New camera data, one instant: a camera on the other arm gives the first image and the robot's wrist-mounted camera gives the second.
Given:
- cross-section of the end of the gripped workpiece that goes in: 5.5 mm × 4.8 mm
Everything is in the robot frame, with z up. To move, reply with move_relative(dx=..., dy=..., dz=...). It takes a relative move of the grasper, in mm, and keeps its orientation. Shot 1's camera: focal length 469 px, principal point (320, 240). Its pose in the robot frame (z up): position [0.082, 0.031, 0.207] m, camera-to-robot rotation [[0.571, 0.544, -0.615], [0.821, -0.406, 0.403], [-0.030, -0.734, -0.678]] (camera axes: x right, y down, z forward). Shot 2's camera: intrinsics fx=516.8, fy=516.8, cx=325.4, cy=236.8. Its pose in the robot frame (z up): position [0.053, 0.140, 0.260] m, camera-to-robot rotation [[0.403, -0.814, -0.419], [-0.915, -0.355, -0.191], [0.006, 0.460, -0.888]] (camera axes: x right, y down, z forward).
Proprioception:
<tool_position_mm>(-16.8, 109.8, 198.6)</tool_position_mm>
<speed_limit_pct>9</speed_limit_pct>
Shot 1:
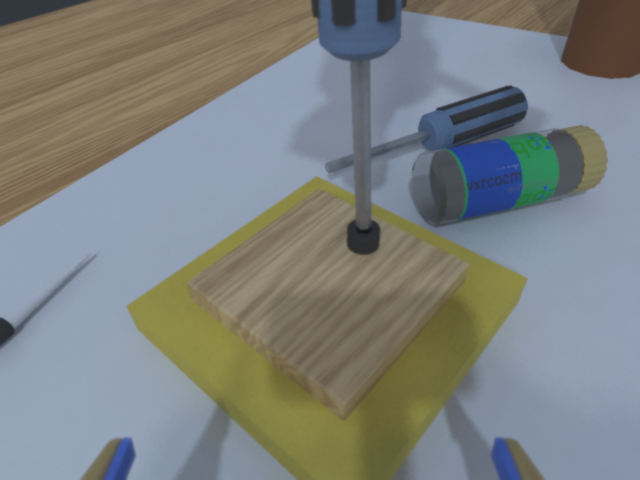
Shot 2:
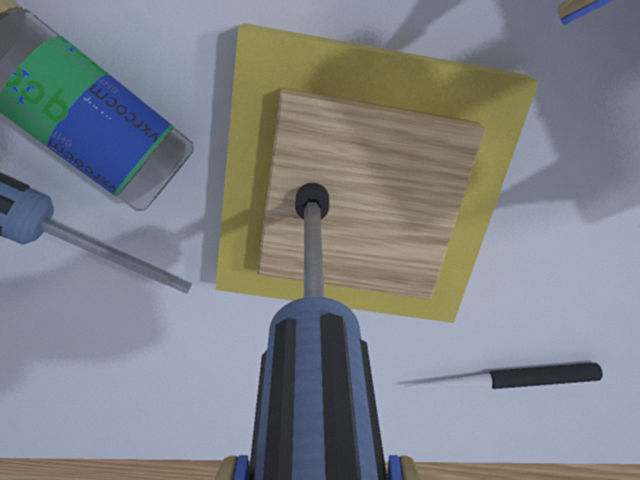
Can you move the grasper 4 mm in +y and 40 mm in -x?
move_relative(dx=-40.0, dy=4.0, dz=0.0)
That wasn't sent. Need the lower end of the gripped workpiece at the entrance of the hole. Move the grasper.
move_relative(dx=0.0, dy=0.1, dz=-1.3)
